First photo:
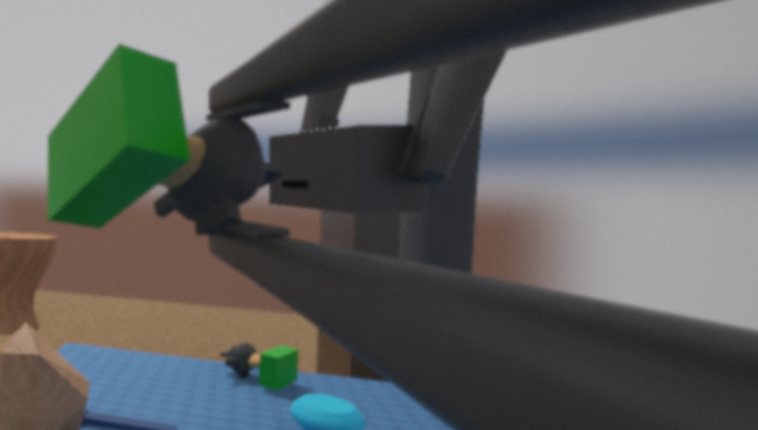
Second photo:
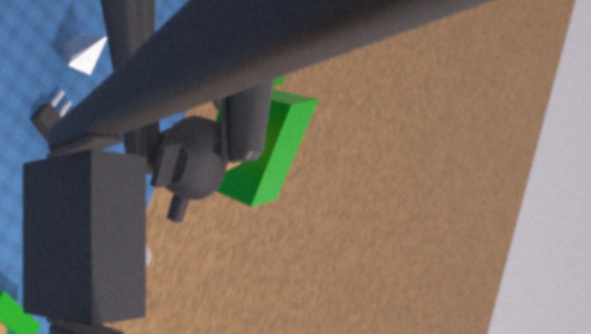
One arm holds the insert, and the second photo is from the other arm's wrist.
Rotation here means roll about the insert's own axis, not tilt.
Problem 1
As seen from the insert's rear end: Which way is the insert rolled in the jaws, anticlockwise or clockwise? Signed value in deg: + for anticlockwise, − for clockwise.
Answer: 26
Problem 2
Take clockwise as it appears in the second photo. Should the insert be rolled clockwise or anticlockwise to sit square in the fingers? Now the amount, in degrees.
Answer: 26° anticlockwise
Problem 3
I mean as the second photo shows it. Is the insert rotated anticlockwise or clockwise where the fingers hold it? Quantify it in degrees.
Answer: 26° clockwise
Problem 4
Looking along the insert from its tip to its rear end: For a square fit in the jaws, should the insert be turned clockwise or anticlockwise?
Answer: anticlockwise
